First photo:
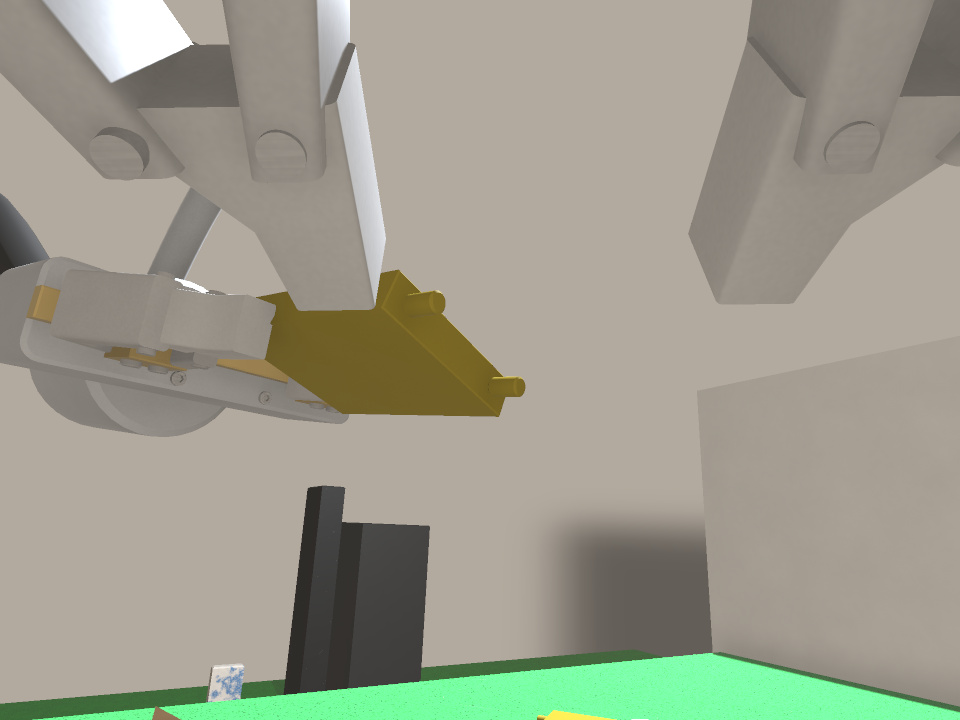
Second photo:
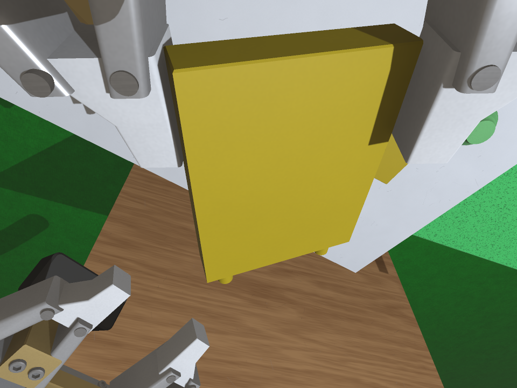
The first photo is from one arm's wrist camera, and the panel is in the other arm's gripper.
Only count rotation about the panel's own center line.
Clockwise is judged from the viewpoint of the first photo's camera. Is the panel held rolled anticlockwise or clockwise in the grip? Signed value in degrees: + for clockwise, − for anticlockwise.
19

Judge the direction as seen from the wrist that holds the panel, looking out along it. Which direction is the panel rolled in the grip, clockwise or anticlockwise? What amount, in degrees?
Anticlockwise, 19°

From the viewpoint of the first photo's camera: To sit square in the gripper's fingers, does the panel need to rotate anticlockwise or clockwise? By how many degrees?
Anticlockwise, 19°
